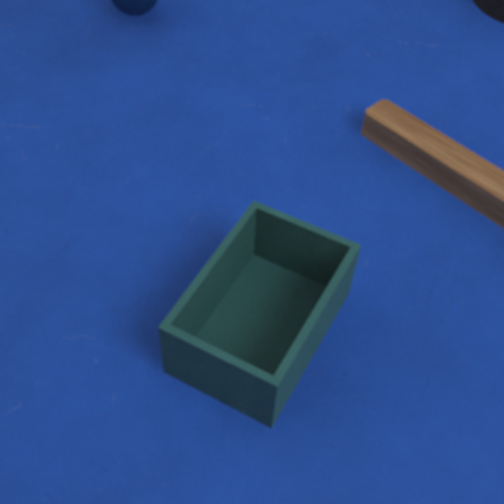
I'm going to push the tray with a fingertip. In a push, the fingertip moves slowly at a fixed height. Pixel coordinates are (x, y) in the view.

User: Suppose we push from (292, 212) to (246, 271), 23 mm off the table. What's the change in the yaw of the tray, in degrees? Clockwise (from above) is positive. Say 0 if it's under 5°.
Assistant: -24
